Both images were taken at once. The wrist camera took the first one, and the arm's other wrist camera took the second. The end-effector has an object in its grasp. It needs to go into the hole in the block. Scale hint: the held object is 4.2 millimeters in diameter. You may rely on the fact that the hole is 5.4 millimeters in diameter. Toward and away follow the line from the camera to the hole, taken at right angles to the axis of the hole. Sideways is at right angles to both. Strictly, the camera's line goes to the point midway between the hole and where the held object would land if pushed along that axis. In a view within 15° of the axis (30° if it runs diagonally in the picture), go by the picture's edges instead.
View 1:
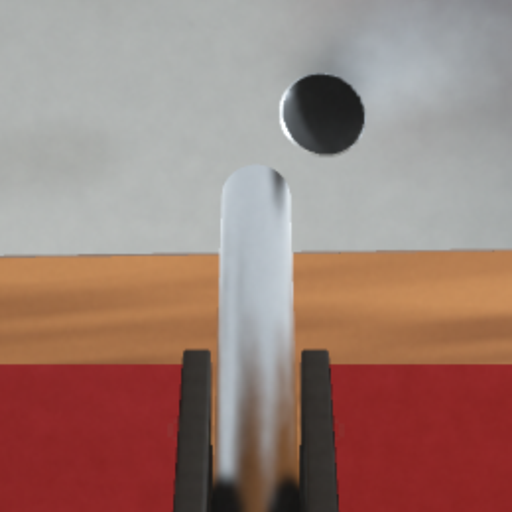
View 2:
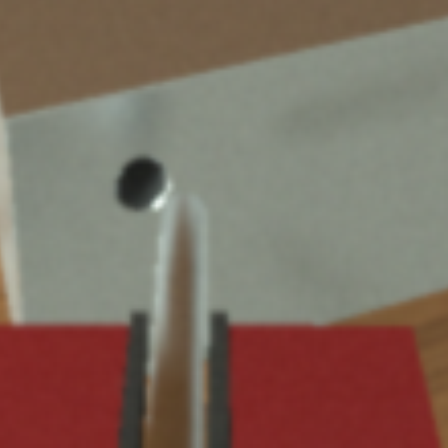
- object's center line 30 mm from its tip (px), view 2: (175, 433)
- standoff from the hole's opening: 9.1 mm
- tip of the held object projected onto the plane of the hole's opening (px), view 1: (291, 140)
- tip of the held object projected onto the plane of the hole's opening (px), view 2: (162, 163)
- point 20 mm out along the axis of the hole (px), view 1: (243, 237)
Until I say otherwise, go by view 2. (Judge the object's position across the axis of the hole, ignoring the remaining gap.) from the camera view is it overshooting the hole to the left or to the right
to the right
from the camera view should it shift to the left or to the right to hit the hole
to the left
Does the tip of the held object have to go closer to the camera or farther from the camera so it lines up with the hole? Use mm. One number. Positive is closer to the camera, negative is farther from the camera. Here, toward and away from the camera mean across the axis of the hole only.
-0.9
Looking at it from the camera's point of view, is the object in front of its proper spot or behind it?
front
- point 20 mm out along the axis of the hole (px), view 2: (188, 301)
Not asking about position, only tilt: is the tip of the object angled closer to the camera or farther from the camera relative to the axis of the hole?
farther
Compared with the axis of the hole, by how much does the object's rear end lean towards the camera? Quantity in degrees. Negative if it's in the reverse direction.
6
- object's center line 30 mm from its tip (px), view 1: (255, 428)
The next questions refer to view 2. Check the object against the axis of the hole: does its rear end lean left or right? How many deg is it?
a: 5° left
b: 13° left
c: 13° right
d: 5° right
b
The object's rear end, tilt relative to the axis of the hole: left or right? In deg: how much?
left, 13°
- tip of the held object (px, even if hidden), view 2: (183, 211)
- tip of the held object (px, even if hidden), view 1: (255, 193)
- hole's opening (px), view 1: (322, 115)
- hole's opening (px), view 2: (142, 184)
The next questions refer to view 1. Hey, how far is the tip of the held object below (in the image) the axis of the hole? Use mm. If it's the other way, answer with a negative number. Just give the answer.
1.9
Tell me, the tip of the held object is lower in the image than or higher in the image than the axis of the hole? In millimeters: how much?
lower, 1.9 mm
